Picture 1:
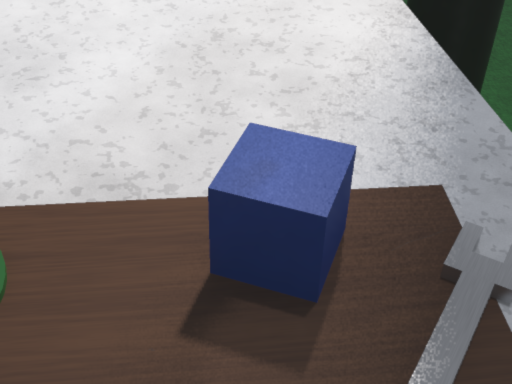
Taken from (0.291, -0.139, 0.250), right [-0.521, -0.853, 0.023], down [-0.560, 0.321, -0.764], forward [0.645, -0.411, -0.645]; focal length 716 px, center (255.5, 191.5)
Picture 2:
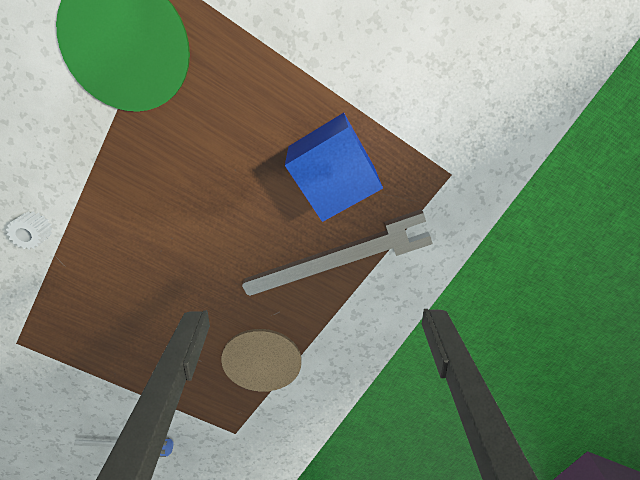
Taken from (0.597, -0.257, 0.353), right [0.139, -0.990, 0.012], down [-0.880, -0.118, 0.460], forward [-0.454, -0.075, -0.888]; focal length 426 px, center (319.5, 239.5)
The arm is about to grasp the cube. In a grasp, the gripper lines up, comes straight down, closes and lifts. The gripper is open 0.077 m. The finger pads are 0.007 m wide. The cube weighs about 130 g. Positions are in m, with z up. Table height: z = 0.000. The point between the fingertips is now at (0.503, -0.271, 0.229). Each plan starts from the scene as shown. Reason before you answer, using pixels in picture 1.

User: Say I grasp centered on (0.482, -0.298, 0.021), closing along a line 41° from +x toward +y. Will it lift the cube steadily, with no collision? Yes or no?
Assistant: Open fingertips: (243, 209) and (402, 246)
Their height above the table: 0.021 m
Way in: a finger hits the cube at (238, 161).
Answer: No

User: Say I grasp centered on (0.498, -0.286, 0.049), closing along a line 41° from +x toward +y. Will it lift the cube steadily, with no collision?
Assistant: Open fingertips: (203, 154) and (367, 190)
Their height above the table: 0.049 m
Way in: clear.
The fingers overlap it by 0.004 m from their tips.
Width at the pads: 0.052 m
Once gripped, the pads press on it head-on.
Weight: about 130 g
Center of mass: (282, 210), 0.001 m horizontally from the middle of where it's gripped
The pads can hold that.
Answer: Yes.

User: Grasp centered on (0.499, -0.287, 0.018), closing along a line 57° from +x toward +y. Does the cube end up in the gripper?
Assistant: Open fingertips: (201, 217) and (361, 222)
Their height above the table: 0.018 m
Way in: clear.
The fingers overlap it by 0.035 m from their tips.
Width at the pads: 0.057 m
Once gripped, the pads press on it about 20° from head-on.
Weight: about 130 g
Center of mass: (282, 210), 0.003 m horizontally from the middle of where it's gripped
The pads can hold that.
Answer: Yes.

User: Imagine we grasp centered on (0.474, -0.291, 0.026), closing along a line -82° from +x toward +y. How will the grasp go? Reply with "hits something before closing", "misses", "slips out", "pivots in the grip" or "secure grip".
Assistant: Open fingertips: (253, 274) and (377, 202)
Their height above the table: 0.026 m
Way in: clear.
The fingers overlap it by 0.027 m from their tips.
They meet a corner or a slope.
That's too steep for friction to hold.
Answer: slips out

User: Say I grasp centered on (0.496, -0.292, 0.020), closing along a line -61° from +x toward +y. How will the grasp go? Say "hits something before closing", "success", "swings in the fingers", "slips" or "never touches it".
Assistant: Open fingertips: (253, 268) and (327, 175)
Their height above the table: 0.020 m
Way in: clear.
The fingers overlap it by 0.033 m from their tips.
Width at the pads: 0.054 m
Once gripped, the pads press on it about 10° from head-on.
Weight: about 130 g
Center of mass: (282, 210), 0.004 m horizontally from the middle of where it's gripped
The pads can hold that.
Answer: success

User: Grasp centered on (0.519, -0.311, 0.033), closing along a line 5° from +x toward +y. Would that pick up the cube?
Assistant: Open fingertips: (256, 123) and (353, 201)
Their height above the table: 0.033 m
Way in: clear.
The fingers overlap it by 0.020 m from their tips.
They only catch its edge, so the first finger pushes it aside.
Answer: No.

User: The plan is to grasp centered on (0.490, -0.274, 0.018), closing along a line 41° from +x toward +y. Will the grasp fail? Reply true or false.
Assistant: Open fingertips: (190, 222) and (348, 260)
Their height above the table: 0.018 m
Way in: clear.
The fingers overlap it by 0.035 m from their tips.
Width at the pads: 0.052 m
Once gripped, the pads press on it head-on.
Weight: about 130 g
Center of mass: (282, 210), 0.014 m horizontally from the middle of where it's gripped
The pads can hold that.
Answer: false

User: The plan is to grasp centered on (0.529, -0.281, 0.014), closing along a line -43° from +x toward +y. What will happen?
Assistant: Open fingertips: (221, 246) and (254, 150)
Their height above the table: 0.014 m
Way in: a finger hits the cube at (227, 185).
Answer: A finger hits the cube on the way in.
